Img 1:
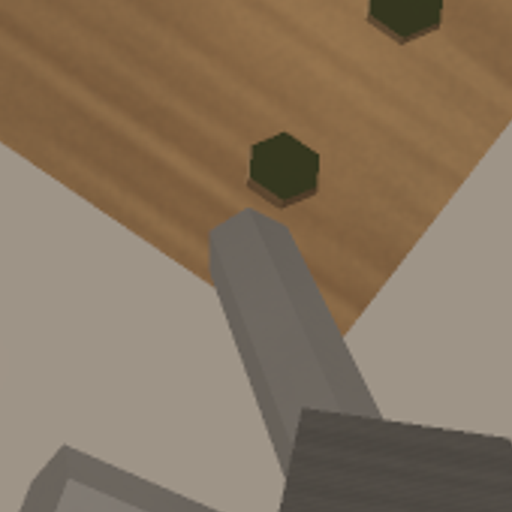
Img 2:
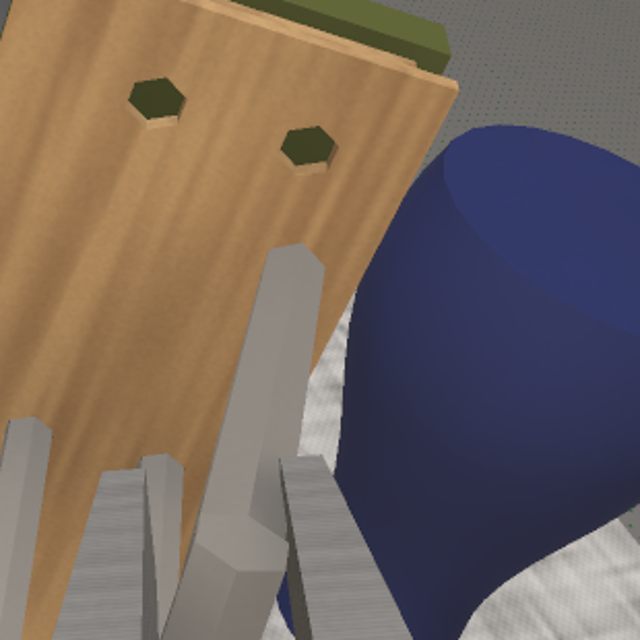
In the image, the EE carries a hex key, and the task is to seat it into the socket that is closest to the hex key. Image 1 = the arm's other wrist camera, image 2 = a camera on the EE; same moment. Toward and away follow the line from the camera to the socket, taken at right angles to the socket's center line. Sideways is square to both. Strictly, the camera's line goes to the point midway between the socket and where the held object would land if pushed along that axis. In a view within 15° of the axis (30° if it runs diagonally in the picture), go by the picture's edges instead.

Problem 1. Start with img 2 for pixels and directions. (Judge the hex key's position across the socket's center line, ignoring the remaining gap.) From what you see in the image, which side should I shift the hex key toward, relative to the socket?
The right

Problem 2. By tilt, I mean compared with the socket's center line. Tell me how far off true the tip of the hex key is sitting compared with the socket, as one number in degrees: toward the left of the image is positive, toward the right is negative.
-5°

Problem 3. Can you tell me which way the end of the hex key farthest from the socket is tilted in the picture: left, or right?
Left

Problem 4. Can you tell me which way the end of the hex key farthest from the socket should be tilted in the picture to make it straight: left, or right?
Right

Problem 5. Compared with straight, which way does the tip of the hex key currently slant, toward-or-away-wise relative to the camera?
Away from the camera

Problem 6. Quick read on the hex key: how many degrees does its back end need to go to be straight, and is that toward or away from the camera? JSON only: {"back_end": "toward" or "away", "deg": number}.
{"back_end": "away", "deg": 17}

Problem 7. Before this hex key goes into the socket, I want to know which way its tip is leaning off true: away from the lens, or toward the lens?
Away from the lens

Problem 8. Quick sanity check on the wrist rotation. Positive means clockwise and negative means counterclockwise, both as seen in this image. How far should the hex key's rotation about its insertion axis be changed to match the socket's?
4°

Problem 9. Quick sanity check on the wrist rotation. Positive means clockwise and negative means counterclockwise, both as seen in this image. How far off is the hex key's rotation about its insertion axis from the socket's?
-4°
